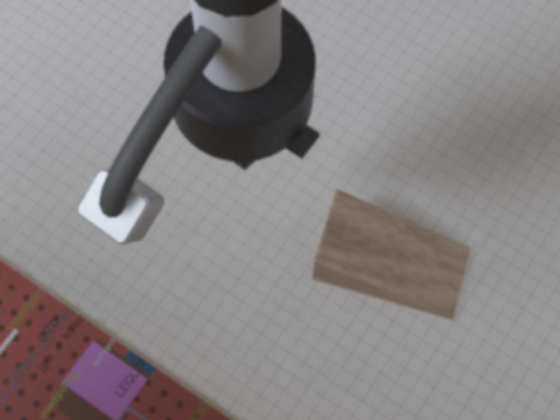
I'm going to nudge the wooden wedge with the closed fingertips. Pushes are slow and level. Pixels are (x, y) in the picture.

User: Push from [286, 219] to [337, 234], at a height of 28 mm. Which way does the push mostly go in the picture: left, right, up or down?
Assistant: right

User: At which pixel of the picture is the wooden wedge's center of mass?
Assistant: [373, 252]

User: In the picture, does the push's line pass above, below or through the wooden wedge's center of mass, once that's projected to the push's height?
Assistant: Through it

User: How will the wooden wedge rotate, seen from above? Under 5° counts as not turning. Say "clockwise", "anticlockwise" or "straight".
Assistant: straight
